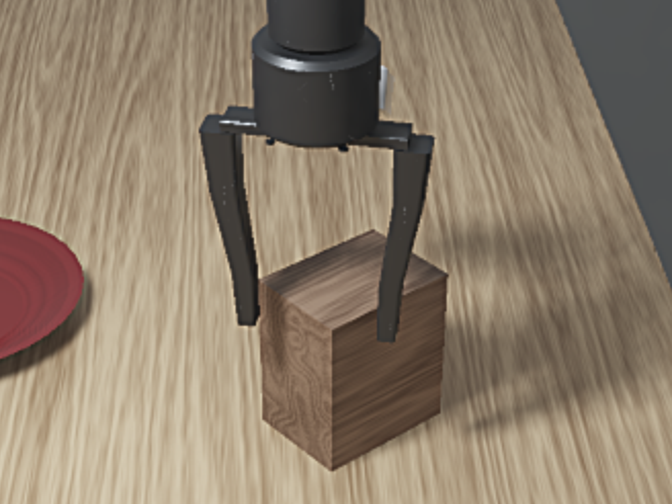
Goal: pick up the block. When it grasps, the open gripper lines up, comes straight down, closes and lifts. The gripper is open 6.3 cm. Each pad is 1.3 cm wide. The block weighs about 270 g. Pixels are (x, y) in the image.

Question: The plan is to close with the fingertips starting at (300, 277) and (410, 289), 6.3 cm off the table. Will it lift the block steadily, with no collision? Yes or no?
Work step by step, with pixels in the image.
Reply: Way in: clear.
The fingers overlap it by 3.1 cm from their tips.
They meet a corner or a slope.
That's too steep for friction to hold.
Answer: No
